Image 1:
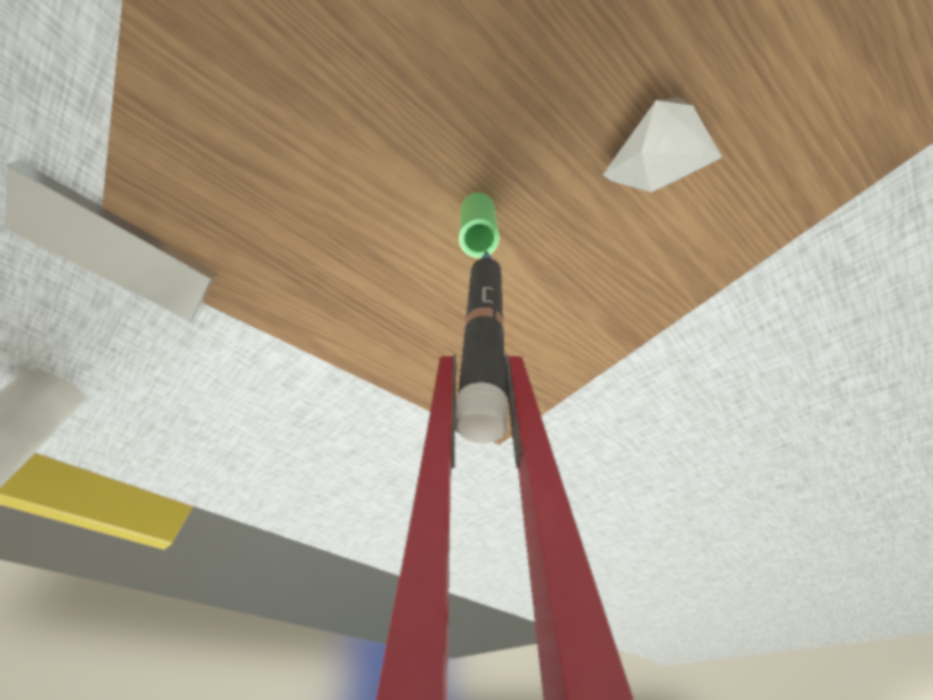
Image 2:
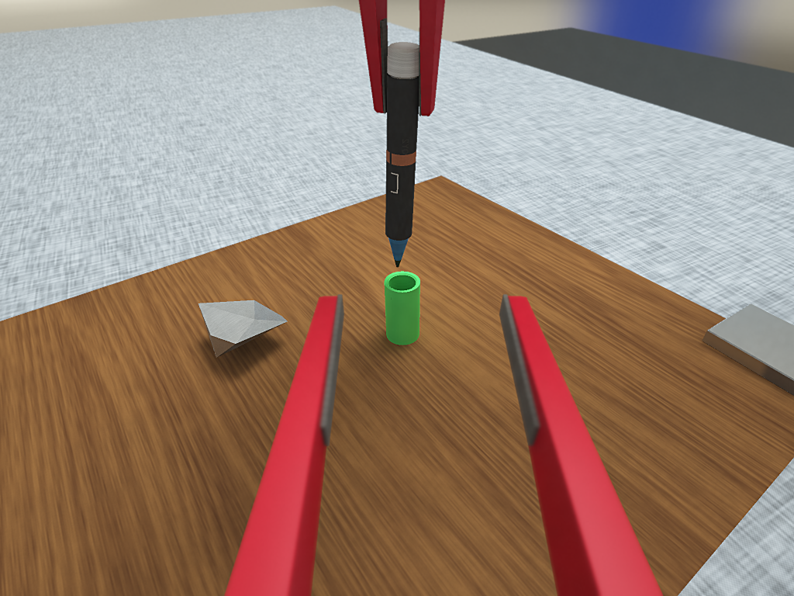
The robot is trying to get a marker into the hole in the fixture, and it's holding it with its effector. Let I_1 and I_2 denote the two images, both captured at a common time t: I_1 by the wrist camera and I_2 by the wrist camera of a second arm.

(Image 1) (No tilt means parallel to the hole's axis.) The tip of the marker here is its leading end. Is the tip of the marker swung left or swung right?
It's swung right.

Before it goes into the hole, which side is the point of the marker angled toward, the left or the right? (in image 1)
It's angled toward the right.

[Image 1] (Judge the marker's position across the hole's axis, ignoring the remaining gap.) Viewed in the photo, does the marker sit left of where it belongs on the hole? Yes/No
No

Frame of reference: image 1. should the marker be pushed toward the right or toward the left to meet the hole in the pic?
toward the left

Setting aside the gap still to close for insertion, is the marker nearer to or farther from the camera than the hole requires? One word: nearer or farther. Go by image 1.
farther

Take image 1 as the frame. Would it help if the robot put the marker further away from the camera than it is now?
No

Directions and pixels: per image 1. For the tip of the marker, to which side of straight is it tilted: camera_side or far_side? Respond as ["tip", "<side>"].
["tip", "far_side"]

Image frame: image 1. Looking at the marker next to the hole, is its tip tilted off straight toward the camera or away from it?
Its tip is tilted off away from the camera.
